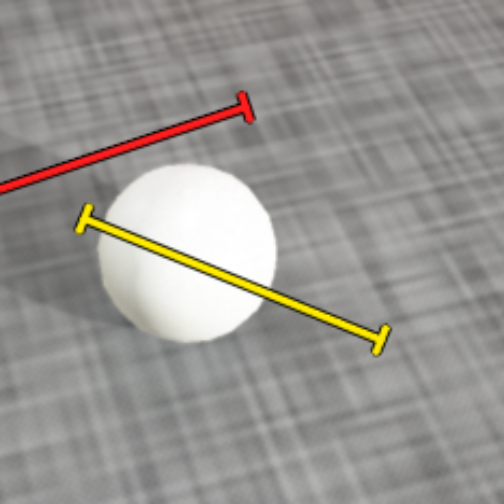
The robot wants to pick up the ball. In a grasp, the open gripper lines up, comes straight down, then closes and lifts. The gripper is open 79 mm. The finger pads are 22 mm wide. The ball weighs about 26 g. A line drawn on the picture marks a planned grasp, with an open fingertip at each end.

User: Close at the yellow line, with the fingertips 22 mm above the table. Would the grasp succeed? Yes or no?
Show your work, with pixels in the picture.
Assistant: Open fingertips: (84, 218) and (381, 339)
Way in: clear.
The fingers overlap it by 22 mm from their tips.
Width at the pads: 42 mm
Once gripped, the pads press on it head-on.
Weight: about 26 g
Center of mass: (186, 252), 3 mm horizontally from the middle of where it's gripped
The pads can hold that.
Answer: Yes
